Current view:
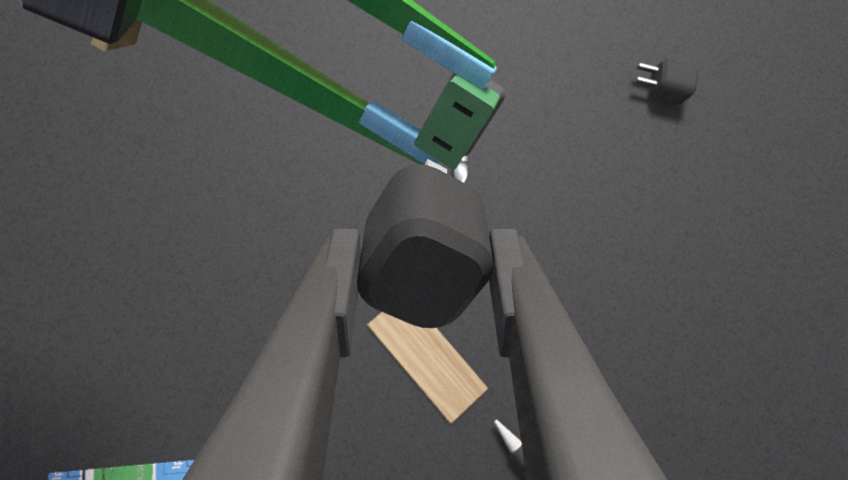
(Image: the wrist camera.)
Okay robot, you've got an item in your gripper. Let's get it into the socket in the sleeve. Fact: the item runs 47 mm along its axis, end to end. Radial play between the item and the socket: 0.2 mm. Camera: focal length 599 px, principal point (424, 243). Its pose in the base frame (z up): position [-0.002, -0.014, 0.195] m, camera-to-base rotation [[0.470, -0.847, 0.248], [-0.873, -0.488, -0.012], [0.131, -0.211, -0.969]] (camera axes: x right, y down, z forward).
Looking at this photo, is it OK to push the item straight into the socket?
Not yet. Tilt the item's tail end 13° to the left and 9° toward the top of the picture, pivoting on its tip. Move the item 4.1 mm to the right and 11.2 mm toward the top of the picture. Then push it straight in.

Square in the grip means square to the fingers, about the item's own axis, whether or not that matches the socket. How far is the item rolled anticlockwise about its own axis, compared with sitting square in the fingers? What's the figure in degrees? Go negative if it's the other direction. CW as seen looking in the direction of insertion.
-30

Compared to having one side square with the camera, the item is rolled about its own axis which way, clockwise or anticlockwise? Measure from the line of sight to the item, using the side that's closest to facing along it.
Clockwise

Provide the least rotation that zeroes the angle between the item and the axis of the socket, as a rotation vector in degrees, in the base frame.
[-11, 2, -11]

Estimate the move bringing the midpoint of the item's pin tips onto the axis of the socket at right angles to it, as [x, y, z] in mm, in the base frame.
[8.7, 1.3, 8.1]

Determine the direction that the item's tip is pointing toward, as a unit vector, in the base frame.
[0.69, 0.27, -0.67]

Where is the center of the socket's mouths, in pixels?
(452, 126)

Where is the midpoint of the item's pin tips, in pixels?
(424, 182)

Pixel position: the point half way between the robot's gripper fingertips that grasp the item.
(424, 249)

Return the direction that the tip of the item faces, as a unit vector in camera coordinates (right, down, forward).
[0.00, -0.57, 0.82]

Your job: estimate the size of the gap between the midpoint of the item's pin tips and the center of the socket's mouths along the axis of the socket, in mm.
20.6

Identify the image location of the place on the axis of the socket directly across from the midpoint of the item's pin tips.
(438, 145)

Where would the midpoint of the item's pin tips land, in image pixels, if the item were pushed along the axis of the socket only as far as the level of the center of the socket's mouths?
(439, 160)
